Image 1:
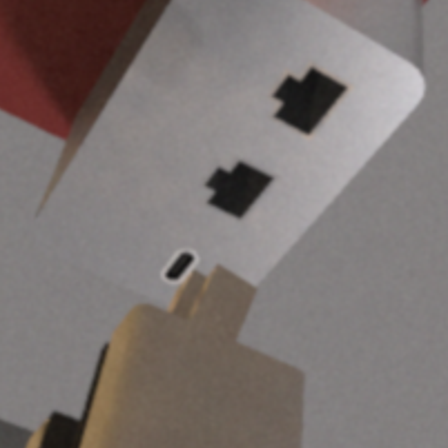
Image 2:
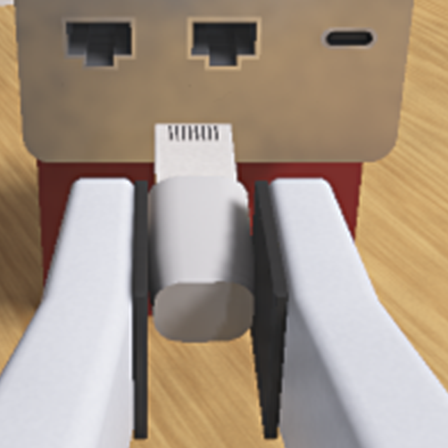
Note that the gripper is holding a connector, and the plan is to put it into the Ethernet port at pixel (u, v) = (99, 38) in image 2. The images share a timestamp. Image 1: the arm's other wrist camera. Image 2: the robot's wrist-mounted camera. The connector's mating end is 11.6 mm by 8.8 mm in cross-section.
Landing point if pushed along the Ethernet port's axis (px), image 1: (245, 157)
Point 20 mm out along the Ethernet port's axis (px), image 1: (300, 182)
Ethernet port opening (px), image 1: (310, 102)
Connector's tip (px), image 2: (192, 140)

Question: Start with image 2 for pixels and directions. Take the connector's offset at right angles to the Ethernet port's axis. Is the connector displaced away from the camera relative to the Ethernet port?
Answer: Yes

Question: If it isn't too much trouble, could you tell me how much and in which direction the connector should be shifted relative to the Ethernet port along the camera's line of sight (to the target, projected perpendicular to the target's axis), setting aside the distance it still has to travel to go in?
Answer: 3 mm toward the camera

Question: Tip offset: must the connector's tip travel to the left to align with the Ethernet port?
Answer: Yes

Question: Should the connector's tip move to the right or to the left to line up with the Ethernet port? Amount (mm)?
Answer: Left, 16 mm
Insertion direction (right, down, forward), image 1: [0.01, -0.68, 0.73]
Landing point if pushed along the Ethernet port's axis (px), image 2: (185, 52)
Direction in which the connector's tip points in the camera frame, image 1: [0.16, -0.60, 0.78]
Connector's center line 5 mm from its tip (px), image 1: (208, 320)
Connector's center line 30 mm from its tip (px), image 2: (201, 285)

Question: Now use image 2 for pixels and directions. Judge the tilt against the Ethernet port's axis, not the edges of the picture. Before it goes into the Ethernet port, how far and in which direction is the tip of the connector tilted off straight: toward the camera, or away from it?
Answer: 10.2° toward the camera

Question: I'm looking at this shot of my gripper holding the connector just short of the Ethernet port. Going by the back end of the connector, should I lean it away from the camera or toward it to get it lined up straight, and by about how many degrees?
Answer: Toward the camera, 10.2°
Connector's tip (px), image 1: (219, 297)
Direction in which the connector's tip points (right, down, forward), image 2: [-0.01, -0.60, 0.80]
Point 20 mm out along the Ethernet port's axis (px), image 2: (93, 88)

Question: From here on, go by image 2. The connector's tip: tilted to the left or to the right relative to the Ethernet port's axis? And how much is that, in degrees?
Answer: Left, 0.8°
